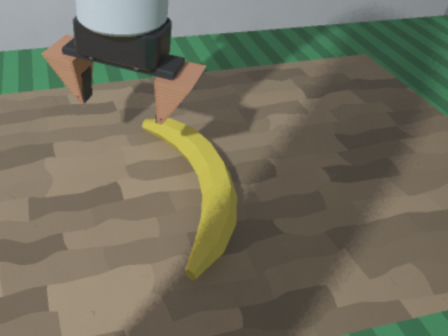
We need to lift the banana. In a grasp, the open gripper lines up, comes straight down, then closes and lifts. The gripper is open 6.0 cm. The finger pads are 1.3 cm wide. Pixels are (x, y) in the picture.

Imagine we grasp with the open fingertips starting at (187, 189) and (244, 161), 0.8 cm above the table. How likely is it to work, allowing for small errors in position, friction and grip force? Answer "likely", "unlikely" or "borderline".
likely
